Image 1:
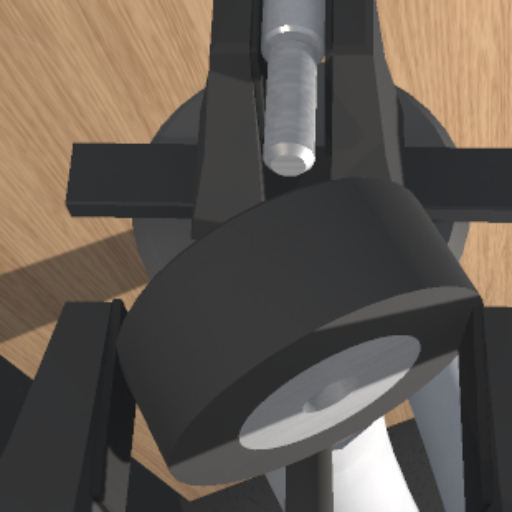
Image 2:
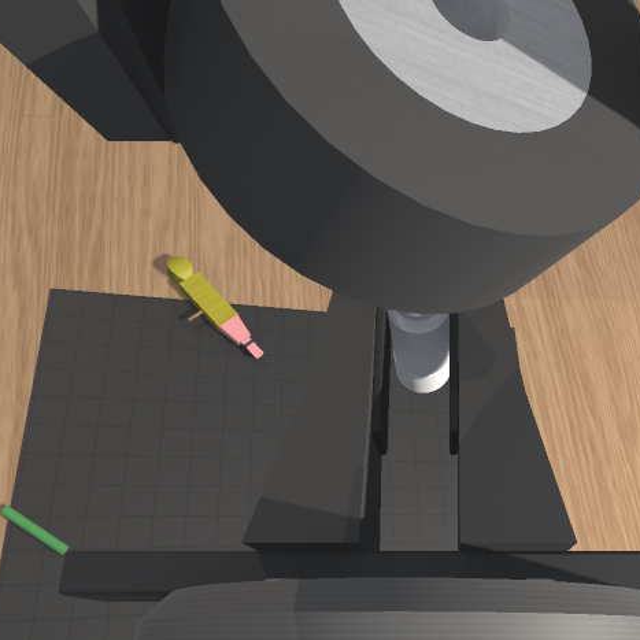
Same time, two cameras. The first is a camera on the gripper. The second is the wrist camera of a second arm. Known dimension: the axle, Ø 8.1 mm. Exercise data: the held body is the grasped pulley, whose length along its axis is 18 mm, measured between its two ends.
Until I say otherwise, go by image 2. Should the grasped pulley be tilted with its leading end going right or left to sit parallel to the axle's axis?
right

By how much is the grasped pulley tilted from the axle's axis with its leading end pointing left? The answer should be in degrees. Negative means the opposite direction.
+28

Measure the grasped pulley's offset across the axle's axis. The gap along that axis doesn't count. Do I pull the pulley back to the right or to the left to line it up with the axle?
right

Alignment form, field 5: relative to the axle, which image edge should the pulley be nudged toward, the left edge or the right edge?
Right edge

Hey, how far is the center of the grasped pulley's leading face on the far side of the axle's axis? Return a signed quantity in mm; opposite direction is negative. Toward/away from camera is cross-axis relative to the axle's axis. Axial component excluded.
0

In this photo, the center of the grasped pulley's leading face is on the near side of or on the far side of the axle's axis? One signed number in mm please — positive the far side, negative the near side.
0

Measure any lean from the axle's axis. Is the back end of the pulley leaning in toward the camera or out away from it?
toward
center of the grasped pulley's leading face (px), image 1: [272, 291]
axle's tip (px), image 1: [288, 165]
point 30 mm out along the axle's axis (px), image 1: [282, 338]
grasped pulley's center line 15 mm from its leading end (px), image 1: [319, 375]
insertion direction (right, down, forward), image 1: [0.02, -0.93, 0.37]
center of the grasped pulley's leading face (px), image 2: [389, 116]
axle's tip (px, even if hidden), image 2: [412, 228]
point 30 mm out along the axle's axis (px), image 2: [399, 67]
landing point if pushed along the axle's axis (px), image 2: [400, 227]
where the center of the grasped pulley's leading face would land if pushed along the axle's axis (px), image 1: [278, 165]
